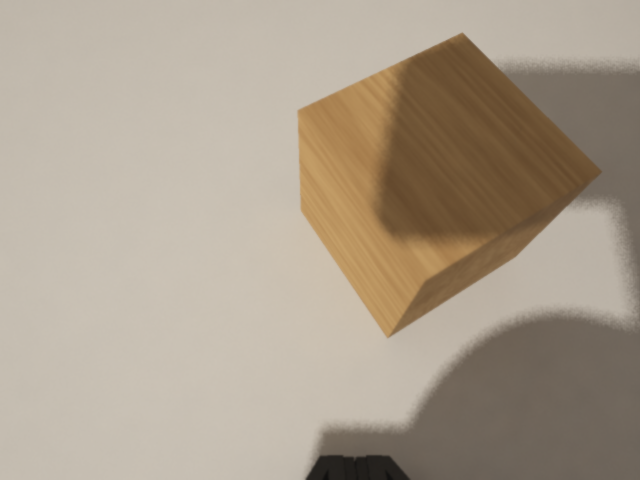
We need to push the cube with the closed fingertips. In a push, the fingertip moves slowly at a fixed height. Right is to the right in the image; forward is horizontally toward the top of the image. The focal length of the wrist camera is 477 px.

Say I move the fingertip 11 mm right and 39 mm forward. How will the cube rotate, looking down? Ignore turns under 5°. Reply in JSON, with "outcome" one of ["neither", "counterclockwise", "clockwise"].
{"outcome": "neither"}
